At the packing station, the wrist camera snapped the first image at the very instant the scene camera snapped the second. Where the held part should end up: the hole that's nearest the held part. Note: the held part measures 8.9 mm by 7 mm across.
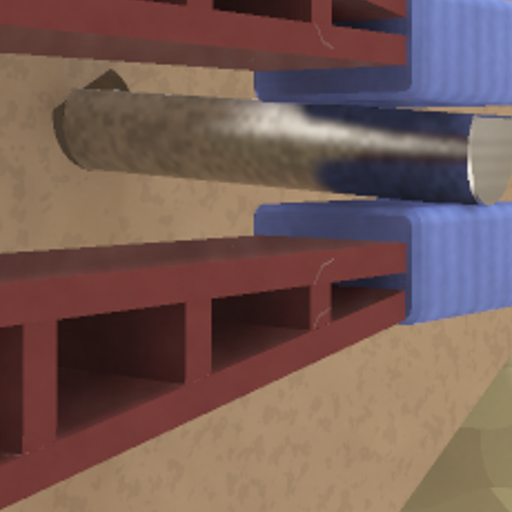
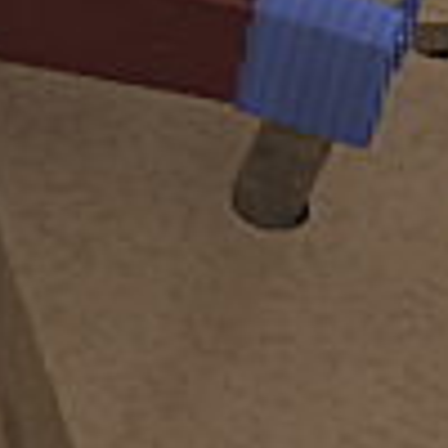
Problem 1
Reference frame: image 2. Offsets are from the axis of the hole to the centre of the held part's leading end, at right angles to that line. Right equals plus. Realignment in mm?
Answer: 1 mm
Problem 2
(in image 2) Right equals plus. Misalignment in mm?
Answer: -1 mm
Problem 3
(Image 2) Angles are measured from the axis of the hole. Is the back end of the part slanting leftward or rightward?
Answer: It slants rightward.
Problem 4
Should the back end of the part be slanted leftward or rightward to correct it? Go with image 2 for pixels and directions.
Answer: It should be slanted leftward.
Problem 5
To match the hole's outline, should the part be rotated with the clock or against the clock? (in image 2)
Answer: against
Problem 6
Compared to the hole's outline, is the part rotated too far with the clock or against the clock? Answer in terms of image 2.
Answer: with
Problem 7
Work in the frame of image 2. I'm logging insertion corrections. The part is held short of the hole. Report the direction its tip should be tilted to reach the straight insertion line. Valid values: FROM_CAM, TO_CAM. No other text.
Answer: TO_CAM
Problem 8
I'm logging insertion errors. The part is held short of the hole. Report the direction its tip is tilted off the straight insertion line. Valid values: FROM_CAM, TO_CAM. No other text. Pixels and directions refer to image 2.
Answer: FROM_CAM
